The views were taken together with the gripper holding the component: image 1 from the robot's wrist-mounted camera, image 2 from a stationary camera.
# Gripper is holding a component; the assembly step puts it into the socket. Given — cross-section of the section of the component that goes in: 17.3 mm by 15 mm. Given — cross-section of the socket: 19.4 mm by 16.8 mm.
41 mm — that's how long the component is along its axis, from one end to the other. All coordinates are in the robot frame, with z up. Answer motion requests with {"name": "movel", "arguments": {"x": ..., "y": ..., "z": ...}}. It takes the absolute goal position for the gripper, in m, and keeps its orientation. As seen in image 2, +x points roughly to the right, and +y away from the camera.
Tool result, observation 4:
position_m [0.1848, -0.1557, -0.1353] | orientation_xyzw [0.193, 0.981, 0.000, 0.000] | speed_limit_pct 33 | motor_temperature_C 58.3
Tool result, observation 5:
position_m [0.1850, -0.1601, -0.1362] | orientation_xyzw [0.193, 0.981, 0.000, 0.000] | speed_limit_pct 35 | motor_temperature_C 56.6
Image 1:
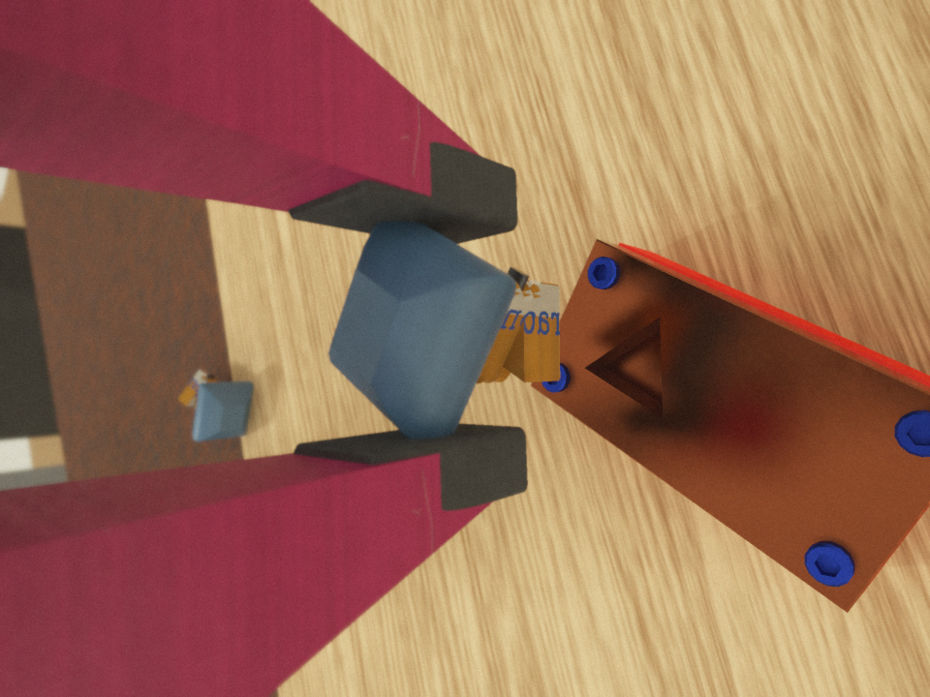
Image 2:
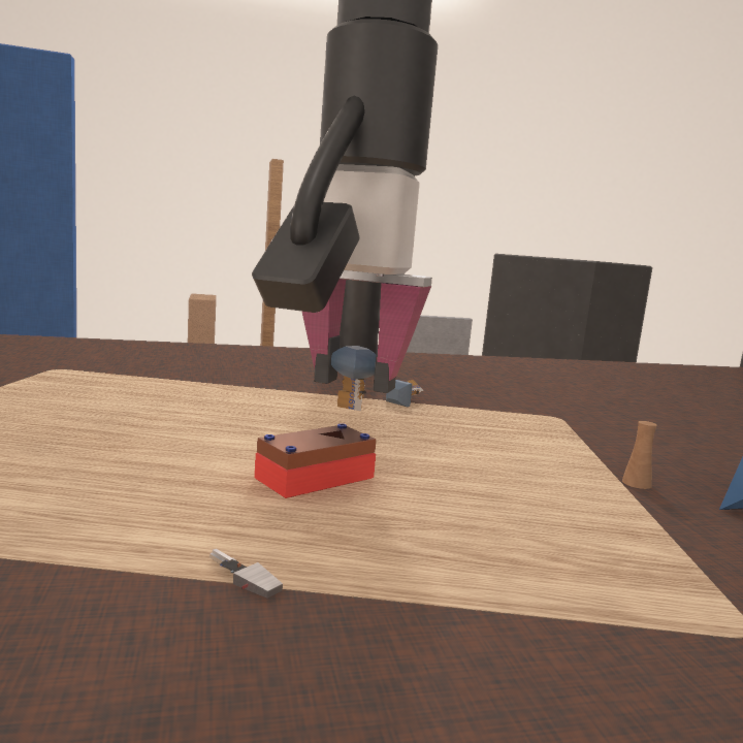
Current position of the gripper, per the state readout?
[0.1850, -0.1601, -0.1362]
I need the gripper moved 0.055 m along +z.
{"name": "movel", "arguments": {"x": 0.1850, "y": -0.1601, "z": -0.0812}}
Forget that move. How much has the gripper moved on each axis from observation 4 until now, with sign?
[0.0002, -0.0044, -0.0009]
